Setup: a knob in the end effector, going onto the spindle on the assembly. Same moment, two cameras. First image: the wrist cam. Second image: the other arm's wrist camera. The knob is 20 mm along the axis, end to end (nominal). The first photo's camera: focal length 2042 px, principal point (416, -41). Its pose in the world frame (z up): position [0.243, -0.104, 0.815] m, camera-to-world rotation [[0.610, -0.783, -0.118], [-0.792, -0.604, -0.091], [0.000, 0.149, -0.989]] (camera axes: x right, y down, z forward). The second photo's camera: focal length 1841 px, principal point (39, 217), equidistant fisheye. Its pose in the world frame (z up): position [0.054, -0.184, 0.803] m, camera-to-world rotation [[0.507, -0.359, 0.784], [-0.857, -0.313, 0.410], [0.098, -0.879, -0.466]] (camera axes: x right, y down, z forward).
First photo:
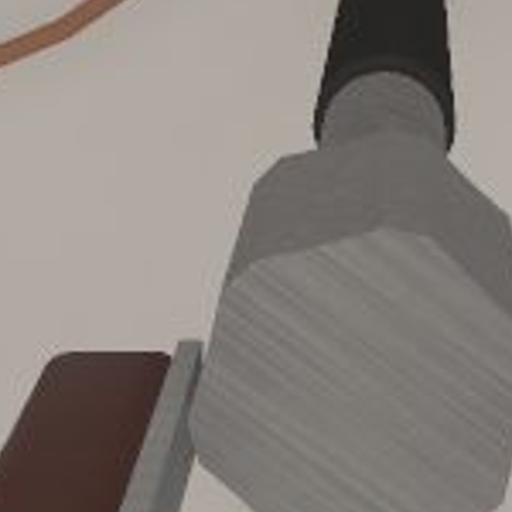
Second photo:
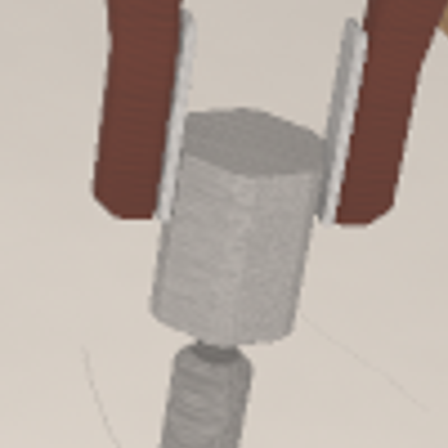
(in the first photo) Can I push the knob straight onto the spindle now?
Yes. It's lined up and straight, so push it straight on.

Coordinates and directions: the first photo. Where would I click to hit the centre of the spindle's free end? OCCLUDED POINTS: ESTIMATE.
(376, 242)

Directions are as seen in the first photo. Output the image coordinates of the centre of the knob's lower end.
(372, 269)

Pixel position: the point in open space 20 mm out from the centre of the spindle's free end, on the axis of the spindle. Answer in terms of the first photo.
(368, 358)

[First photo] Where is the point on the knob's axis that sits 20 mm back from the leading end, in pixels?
(363, 398)

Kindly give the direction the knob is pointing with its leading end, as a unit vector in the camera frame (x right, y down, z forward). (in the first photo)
[0.00, -0.15, 0.99]

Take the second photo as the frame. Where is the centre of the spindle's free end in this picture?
(215, 351)

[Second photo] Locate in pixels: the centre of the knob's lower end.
(222, 308)

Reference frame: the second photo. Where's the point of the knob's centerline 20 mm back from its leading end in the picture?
(250, 141)

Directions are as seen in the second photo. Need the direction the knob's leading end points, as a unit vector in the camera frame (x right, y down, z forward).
[-0.10, 0.88, 0.47]

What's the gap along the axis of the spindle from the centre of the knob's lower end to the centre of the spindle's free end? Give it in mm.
5 mm

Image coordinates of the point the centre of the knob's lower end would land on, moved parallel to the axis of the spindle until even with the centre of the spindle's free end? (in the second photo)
(214, 351)

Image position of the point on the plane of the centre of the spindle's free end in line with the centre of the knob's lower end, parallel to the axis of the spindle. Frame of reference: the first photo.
(374, 242)
